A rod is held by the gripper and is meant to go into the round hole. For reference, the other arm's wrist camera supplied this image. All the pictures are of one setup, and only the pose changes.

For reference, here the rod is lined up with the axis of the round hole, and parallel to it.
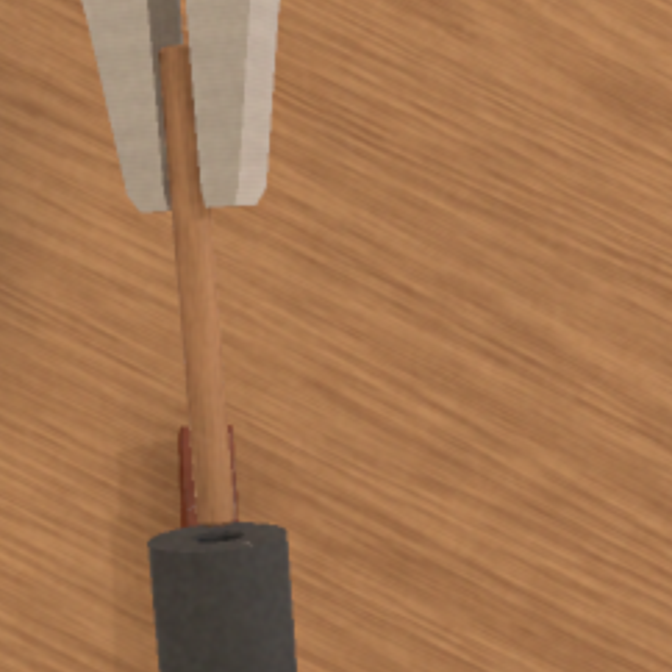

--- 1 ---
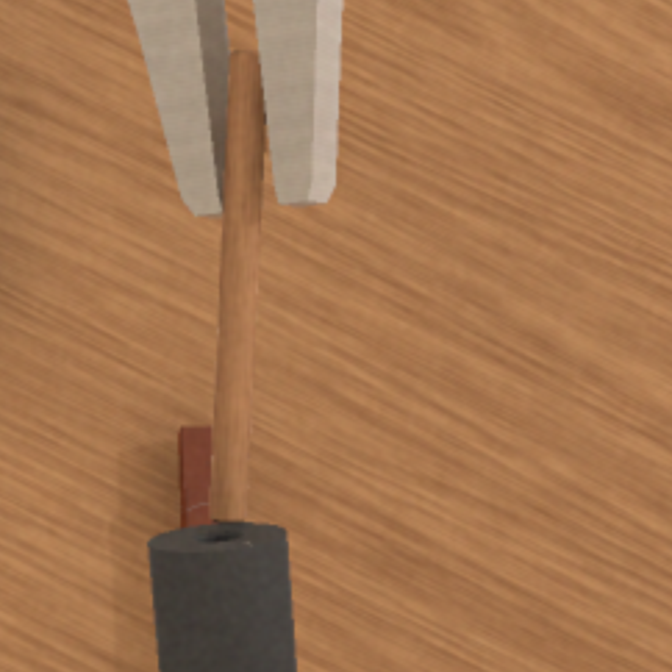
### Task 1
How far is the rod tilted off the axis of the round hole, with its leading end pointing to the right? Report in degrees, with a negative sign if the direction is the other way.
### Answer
-7.0

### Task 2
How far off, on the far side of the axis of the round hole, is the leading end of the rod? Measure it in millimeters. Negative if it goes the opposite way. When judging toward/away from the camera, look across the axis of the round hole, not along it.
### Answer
3.3
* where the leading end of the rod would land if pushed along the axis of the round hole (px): (228, 529)
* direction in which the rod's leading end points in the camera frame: [-0.05, 0.97, 0.23]

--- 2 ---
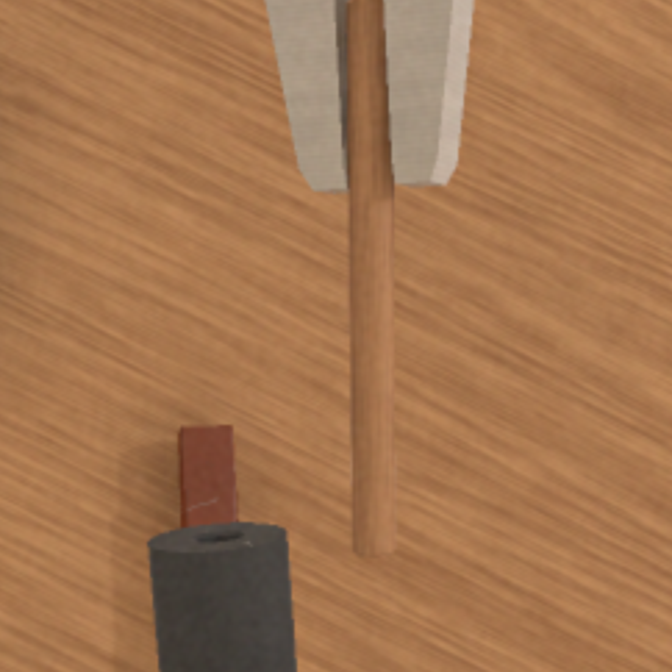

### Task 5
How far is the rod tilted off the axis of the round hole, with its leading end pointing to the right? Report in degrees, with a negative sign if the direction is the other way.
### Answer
-3.1

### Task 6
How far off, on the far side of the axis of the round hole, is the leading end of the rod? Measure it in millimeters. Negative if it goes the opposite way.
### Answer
-23.0
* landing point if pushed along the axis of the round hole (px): (374, 574)
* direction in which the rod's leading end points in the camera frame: [0.02, 0.99, 0.16]

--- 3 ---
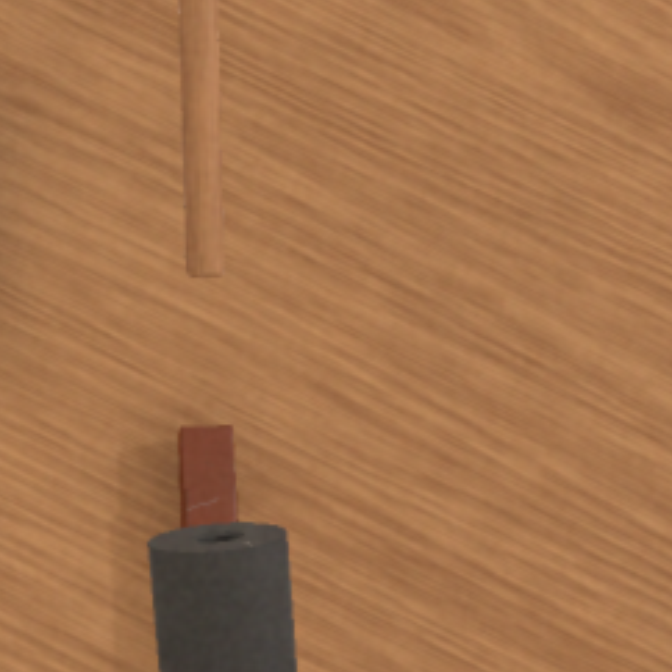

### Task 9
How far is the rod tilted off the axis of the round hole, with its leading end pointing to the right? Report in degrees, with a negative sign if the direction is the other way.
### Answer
-3.1

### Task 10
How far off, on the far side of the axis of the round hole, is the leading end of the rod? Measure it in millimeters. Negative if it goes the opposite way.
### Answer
3.2
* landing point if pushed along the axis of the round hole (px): (225, 530)
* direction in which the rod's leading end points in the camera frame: [0.02, 0.98, 0.20]

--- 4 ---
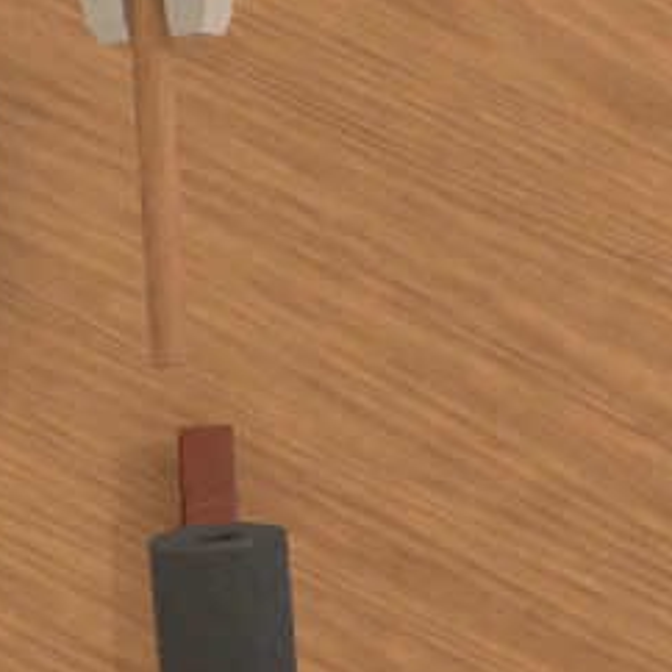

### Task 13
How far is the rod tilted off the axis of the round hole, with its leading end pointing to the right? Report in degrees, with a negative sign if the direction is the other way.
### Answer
-1.7

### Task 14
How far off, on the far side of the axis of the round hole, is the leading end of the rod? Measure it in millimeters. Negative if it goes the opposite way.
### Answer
1.4
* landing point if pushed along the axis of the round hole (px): (184, 536)
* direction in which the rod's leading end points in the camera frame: [0.04, 0.97, 0.23]

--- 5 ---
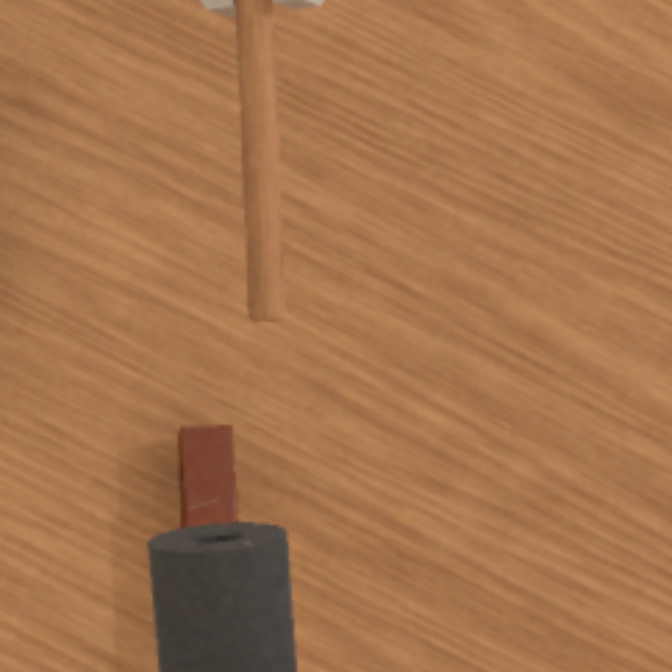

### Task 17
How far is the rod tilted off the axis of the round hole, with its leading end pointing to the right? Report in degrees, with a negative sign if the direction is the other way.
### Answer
-1.9

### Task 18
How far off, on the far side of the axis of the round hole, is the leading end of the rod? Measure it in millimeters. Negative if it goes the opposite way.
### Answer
9.0
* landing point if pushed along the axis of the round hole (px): (280, 516)
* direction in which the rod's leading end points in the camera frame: [0.04, 0.97, 0.22]

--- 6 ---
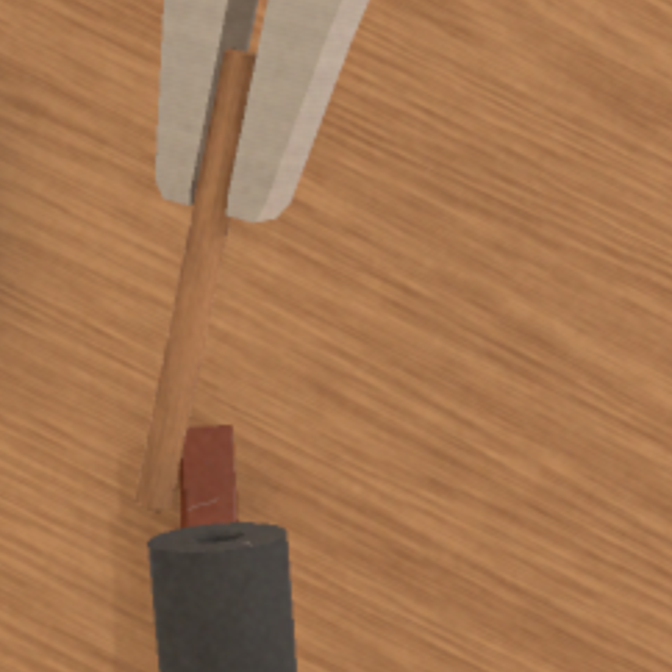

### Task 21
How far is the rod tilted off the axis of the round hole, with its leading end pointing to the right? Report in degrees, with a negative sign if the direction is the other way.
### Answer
-15.8

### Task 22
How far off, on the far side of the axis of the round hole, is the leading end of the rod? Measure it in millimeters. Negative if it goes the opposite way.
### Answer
6.0
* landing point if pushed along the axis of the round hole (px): (154, 531)
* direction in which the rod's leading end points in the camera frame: [-0.21, 0.92, 0.31]
